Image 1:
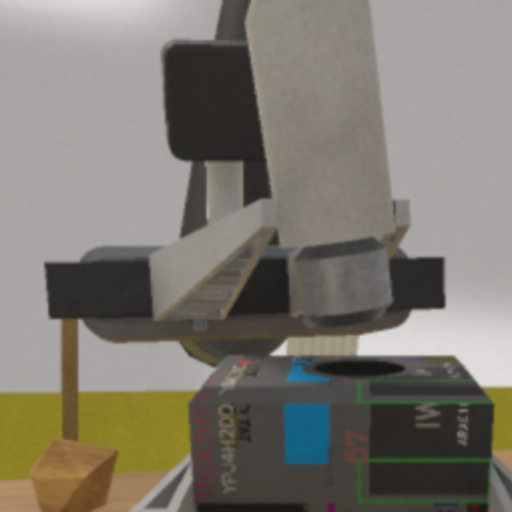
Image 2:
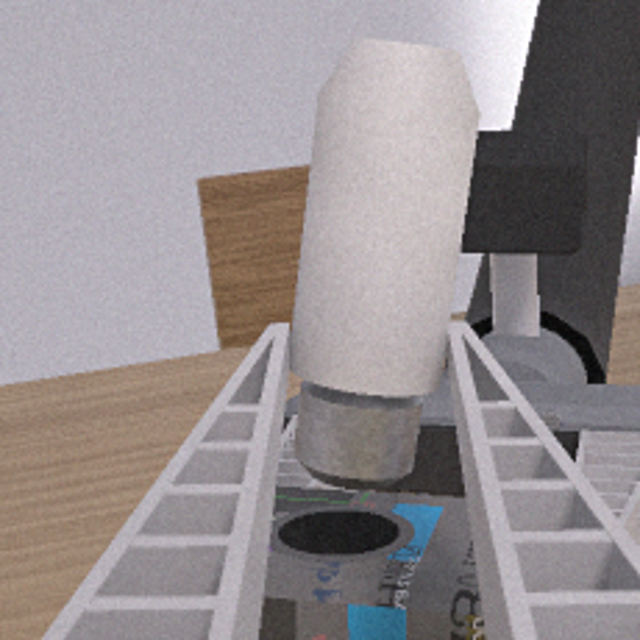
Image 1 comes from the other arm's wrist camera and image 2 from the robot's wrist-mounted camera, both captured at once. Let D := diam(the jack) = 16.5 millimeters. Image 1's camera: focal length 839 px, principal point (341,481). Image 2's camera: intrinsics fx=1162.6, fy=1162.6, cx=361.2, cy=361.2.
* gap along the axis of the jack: 8 mm
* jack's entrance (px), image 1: (359,368)
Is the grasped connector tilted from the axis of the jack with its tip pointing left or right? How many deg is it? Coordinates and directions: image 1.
right, 8 degrees
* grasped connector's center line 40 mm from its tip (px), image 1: (315,73)
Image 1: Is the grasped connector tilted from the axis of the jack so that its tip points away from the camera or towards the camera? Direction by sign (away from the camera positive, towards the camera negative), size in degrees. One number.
1
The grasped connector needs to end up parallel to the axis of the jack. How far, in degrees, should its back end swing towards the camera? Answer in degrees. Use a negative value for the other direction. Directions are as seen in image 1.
-1
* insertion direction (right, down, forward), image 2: [0.01, 0.97, 0.23]
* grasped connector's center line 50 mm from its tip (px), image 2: (400,90)
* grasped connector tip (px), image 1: (348,320)
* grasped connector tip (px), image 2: (351,475)
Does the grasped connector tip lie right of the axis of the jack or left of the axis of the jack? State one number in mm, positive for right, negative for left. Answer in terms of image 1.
-2
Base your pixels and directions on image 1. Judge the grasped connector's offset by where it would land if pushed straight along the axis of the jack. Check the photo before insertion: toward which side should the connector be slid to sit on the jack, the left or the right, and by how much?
The right, 2 mm
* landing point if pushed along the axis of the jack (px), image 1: (348,367)
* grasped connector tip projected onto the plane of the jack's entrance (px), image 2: (352,534)
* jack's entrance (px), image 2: (339,532)
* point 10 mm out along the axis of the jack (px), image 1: (359,311)
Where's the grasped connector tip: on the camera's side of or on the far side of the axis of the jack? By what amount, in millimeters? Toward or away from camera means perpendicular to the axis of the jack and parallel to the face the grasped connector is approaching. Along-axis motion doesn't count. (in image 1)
0 mm
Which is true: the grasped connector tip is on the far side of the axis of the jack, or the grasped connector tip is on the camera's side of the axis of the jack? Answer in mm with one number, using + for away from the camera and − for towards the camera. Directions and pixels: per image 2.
-1
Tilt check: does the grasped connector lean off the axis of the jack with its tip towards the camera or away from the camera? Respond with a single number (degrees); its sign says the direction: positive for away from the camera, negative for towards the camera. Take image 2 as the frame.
1
